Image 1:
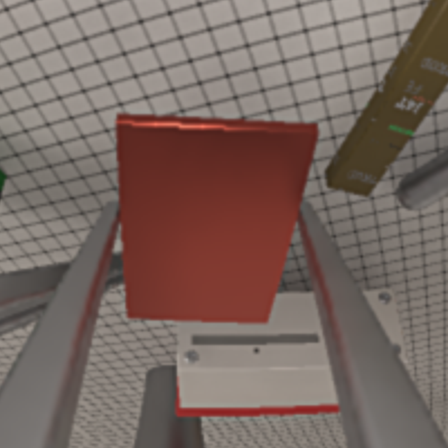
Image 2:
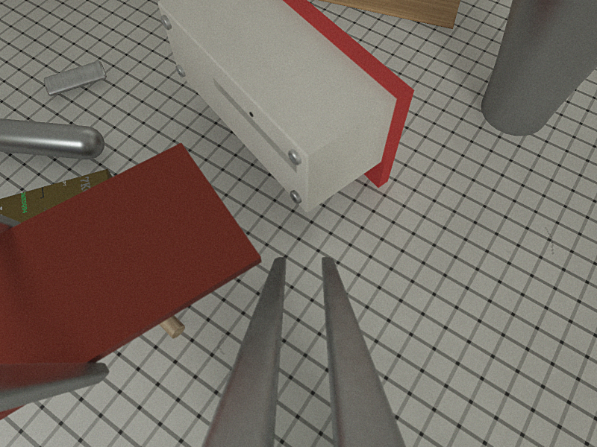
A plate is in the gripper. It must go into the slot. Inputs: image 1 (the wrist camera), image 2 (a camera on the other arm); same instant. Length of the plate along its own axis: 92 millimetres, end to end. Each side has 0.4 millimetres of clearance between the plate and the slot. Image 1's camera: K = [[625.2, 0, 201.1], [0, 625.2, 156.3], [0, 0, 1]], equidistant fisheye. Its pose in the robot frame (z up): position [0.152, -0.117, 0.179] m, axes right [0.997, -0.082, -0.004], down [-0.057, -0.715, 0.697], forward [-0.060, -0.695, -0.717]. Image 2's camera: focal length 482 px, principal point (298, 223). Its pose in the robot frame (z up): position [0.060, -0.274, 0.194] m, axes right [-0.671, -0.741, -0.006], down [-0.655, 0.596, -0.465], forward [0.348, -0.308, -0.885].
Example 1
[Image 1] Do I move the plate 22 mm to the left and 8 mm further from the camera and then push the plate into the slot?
No. That move goes the wrong way. Tilt the plate's tail end 4° to the left, pivoting on its tip. Shift the plate 22 mm to the right and 8 mm further from the camera. Then push it straight in.

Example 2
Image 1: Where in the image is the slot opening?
(255, 339)

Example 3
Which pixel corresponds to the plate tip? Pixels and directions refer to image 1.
(197, 317)

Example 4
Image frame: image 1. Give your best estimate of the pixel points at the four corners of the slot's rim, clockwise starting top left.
(192, 335), (318, 333), (319, 342), (191, 345)

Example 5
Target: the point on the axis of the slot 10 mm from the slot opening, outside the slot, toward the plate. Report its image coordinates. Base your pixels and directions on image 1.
(257, 327)

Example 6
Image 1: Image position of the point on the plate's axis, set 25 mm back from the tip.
(201, 278)

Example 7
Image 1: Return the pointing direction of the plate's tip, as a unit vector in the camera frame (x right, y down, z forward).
[-0.06, 0.71, 0.70]

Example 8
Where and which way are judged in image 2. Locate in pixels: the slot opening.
(253, 123)

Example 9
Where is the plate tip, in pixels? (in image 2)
(219, 198)

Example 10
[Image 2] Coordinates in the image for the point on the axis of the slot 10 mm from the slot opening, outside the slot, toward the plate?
(230, 137)

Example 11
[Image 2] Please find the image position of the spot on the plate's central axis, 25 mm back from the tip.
(146, 238)

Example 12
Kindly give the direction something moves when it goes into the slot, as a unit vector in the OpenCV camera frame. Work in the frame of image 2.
[0.79, -0.55, 0.28]

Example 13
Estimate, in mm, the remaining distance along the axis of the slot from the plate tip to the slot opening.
28 mm

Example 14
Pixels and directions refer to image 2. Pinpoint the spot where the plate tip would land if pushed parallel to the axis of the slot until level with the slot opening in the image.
(291, 153)

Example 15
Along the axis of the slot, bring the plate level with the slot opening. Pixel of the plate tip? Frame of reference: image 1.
(198, 354)
